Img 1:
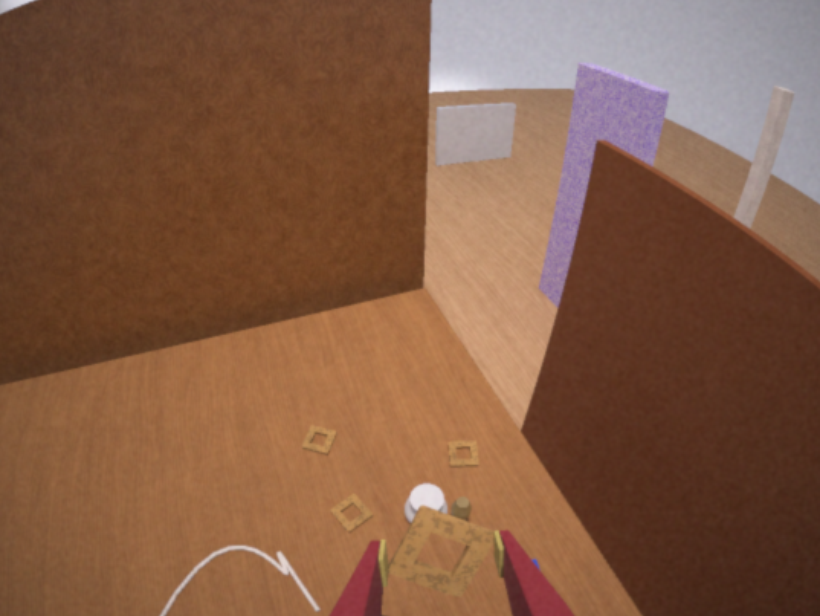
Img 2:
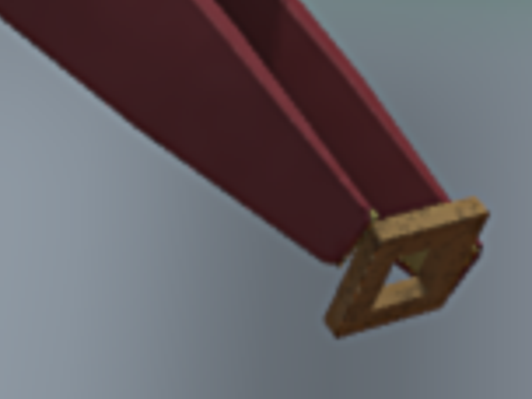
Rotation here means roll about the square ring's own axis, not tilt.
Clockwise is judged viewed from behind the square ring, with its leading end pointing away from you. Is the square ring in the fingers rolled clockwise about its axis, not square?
Yes
